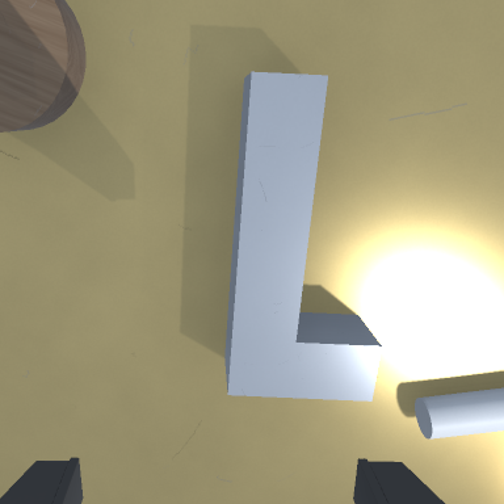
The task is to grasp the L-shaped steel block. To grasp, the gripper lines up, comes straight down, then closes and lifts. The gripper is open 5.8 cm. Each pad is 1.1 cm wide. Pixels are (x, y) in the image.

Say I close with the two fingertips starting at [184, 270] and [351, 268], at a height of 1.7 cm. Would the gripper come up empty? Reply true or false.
false
